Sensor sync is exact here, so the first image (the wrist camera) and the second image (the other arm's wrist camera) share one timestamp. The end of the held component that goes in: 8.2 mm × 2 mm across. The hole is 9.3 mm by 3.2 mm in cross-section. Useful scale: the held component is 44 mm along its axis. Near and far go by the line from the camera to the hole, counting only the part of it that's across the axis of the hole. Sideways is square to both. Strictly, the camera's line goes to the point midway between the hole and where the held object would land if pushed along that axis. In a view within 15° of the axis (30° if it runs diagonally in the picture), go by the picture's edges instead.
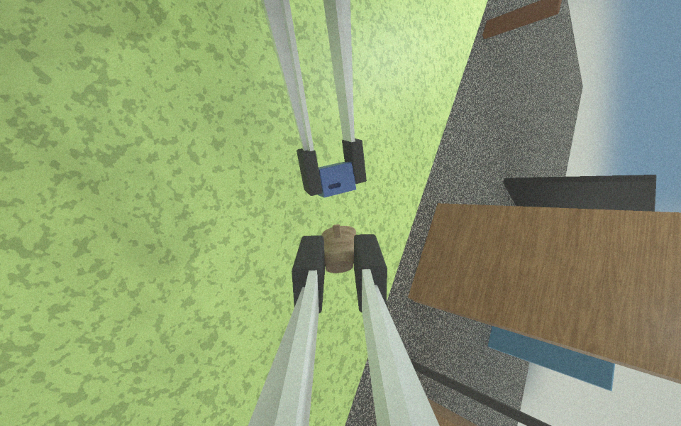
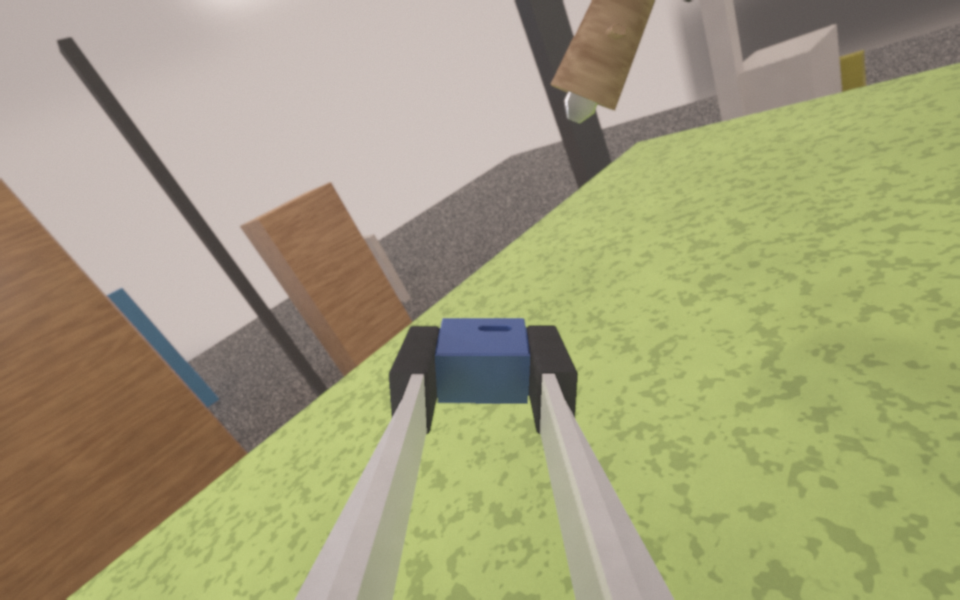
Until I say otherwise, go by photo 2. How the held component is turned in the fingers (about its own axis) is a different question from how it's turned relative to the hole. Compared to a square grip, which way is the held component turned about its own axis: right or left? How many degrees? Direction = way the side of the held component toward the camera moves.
7° right

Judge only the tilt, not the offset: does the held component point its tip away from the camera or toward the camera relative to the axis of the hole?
Toward

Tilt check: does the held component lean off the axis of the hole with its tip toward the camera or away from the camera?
Toward

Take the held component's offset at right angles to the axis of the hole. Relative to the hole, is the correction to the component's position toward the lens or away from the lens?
Toward the lens

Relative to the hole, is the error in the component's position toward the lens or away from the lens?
Away from the lens

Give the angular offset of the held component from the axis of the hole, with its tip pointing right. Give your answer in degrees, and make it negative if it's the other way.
-20
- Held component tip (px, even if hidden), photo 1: x=338, y=229
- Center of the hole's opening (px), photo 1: x=334, y=185
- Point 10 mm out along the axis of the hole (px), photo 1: x=339, y=187
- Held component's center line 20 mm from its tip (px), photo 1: x=339, y=244
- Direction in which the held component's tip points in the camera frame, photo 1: [-0.01, -0.28, 0.96]
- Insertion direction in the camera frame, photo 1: [-0.35, -0.17, 0.92]
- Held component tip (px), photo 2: x=573, y=120
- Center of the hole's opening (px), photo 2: x=495, y=327
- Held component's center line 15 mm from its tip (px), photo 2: x=600, y=57
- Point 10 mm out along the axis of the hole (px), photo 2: x=495, y=296
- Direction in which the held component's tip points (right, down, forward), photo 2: [-0.34, 0.85, 0.39]
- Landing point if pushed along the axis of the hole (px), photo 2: x=558, y=305
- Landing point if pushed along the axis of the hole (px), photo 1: x=311, y=212
